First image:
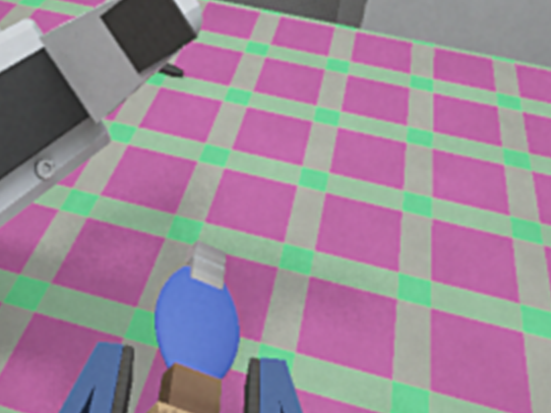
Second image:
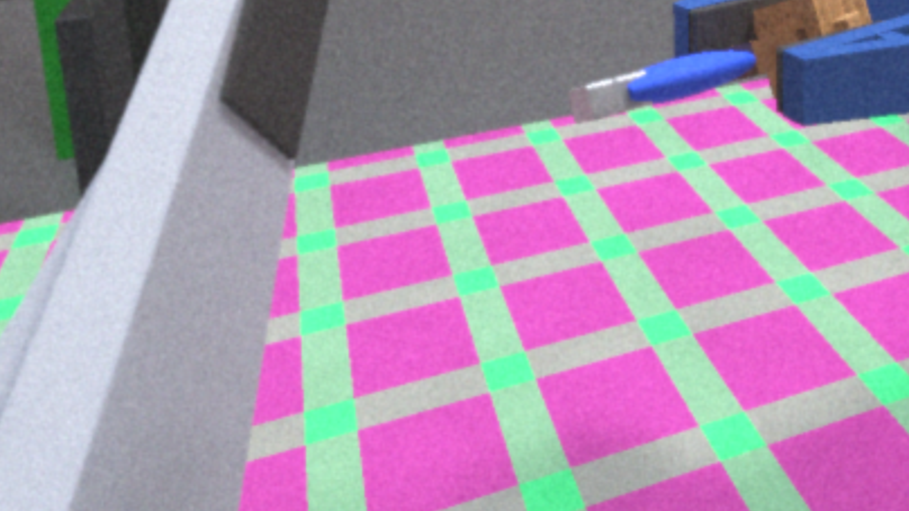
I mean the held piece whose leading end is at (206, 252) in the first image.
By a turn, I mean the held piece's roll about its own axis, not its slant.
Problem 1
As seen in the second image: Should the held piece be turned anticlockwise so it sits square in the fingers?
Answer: no
